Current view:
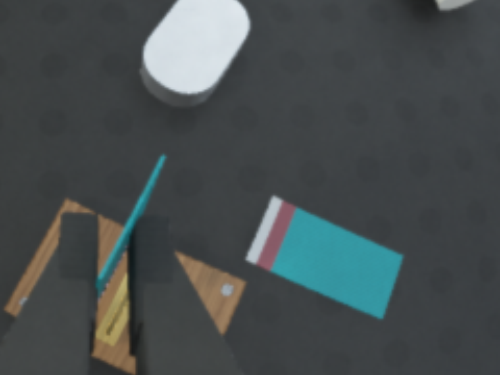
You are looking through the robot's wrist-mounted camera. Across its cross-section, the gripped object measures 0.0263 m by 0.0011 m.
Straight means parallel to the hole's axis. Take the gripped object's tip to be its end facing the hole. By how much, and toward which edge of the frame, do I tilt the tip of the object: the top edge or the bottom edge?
3° toward the top edge
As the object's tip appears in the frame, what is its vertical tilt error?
Tip tilted down
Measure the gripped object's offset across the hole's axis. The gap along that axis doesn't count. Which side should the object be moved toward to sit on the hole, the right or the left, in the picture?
right
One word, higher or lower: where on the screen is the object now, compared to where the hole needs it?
higher
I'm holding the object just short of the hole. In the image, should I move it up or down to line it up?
down
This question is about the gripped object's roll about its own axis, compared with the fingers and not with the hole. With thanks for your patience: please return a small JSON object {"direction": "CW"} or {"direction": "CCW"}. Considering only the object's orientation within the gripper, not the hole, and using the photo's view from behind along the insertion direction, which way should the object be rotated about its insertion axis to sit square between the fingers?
{"direction": "CCW"}
